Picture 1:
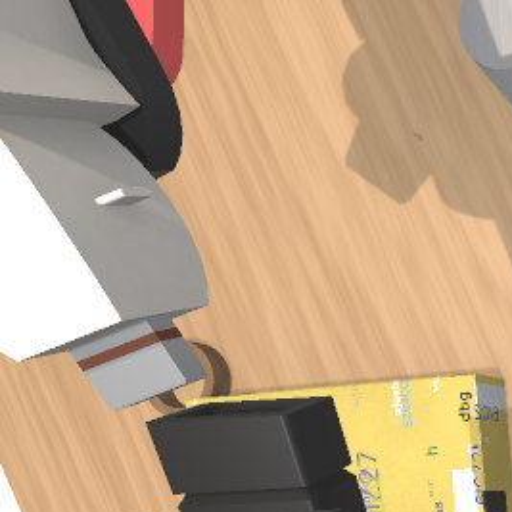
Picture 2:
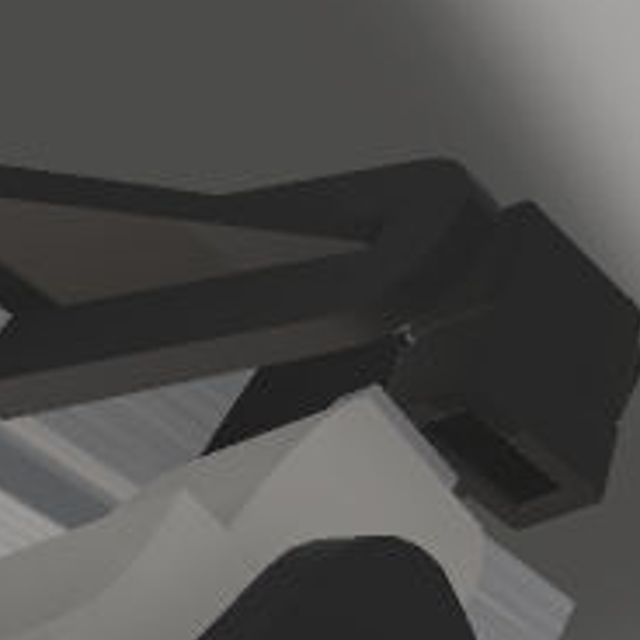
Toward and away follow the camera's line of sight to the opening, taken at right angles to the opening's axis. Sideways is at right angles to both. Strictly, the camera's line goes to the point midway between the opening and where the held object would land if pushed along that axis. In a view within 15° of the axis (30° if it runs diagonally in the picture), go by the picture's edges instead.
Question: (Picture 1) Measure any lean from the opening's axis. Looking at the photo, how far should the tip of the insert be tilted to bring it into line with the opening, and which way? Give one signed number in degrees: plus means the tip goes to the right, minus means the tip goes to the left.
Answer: -13°

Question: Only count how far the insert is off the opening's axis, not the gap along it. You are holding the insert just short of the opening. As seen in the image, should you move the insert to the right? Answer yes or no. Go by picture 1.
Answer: Yes

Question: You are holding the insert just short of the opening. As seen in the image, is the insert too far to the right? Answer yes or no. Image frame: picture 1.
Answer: No

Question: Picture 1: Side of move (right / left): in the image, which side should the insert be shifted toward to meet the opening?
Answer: Right
